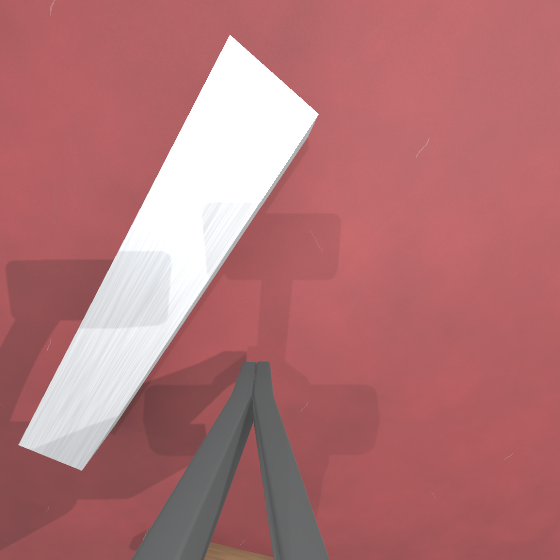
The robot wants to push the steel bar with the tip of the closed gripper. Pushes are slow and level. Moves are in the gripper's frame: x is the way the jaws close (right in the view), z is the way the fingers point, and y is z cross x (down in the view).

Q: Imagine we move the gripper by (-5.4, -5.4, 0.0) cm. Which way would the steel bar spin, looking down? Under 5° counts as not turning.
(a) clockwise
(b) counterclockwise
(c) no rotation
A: b

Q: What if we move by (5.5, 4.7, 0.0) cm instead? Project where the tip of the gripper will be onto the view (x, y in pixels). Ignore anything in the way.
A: (356, 443)
